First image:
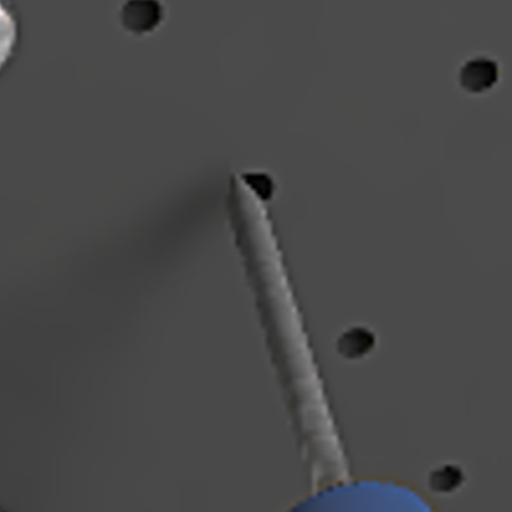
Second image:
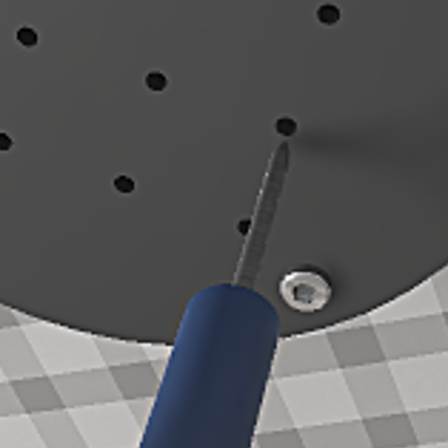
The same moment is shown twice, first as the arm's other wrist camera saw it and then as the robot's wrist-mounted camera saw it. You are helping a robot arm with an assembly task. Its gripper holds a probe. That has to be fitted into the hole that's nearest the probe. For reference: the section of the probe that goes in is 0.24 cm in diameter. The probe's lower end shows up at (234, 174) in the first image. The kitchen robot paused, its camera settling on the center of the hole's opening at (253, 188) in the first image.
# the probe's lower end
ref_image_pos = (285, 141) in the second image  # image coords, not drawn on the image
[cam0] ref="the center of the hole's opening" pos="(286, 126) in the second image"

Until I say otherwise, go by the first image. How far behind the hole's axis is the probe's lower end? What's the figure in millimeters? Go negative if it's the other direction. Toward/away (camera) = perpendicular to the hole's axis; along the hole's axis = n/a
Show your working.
The first image: tip at (234, 174), hole at (253, 188)
The second image: tip at (285, 141), hole at (286, 126)
Let g be the gap along the axis, d the offset away from the first image's camera, and s the offset to the right in the first image
s ≈ -1.0 mm
In the first image it looks -1.3 mm out along the axis: 0.64 g + 0.77 d = -1.3
In the second image it looks 1.7 mm out along the axis: 0.56 g - 0.8 d - 0.23 s = 1.7
Solving: g = 0.1 mm, d = -1.8 mm
So: -1.8
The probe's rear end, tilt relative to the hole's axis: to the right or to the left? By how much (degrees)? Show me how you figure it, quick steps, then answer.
Tip at (234, 174)
30 mm back along its center line: (331, 487)
If it were straight, that would be at (331, 487)
The difference has a component of 0.0 px to the left
At about 17.06 px/mm, that's 0.0 / 17.06 = 0.0 mm
Its rear end leans asin(0.0 / 30) = 0° that way
So: 0°
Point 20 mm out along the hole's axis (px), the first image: (316, 387)
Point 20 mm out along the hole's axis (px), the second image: (258, 222)
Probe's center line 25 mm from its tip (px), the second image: (249, 264)
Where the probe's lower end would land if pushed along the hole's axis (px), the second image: (285, 140)
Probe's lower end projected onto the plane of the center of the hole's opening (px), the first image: (234, 173)
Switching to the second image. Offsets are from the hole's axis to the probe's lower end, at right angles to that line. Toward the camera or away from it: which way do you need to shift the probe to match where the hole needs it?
Toward
